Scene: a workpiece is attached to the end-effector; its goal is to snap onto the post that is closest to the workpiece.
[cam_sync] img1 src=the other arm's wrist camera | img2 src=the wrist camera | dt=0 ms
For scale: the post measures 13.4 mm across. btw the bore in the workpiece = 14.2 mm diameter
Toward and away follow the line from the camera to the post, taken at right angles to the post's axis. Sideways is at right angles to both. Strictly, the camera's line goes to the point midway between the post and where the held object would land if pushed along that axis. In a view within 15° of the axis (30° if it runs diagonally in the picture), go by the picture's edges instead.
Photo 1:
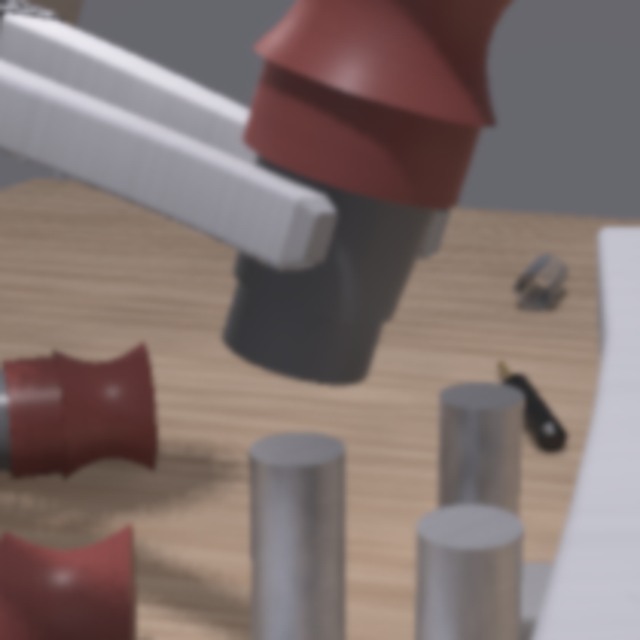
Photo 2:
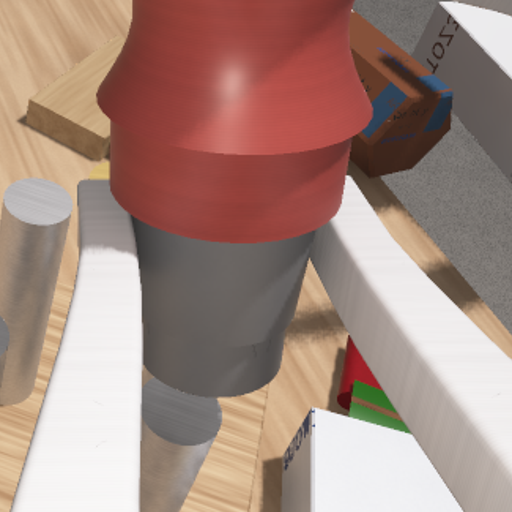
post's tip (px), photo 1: [297, 448]
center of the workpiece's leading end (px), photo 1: [295, 356]
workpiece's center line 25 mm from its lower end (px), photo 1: [346, 187]
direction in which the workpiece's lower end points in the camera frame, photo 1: [-0.32, 0.93, 0.20]
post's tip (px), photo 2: [180, 408]
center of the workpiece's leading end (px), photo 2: [208, 351]
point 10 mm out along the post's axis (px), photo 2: [196, 369]
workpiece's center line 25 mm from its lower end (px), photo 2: [222, 200]
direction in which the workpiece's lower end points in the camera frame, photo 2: [0.01, 0.87, 0.49]
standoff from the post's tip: 13.9 mm
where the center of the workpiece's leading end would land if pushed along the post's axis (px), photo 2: [185, 406]
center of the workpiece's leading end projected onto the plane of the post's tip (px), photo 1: [295, 450]
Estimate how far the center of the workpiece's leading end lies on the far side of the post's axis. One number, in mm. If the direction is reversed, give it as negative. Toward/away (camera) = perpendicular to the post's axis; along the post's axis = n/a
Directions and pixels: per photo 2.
0.7
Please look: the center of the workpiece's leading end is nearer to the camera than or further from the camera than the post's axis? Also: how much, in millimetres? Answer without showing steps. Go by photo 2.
0.7 mm further
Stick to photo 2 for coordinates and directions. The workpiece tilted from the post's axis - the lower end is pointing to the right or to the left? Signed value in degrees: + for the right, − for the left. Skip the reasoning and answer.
14
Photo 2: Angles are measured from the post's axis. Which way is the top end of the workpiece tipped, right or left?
It's tipped left.
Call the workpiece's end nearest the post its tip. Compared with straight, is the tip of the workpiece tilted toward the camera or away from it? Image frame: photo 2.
The tip is tilted 9° toward the camera.
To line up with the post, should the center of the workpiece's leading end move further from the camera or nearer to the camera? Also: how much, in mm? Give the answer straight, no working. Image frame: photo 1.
0.9 mm further
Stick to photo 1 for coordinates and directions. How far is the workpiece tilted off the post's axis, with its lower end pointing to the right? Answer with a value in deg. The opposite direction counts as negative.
-16
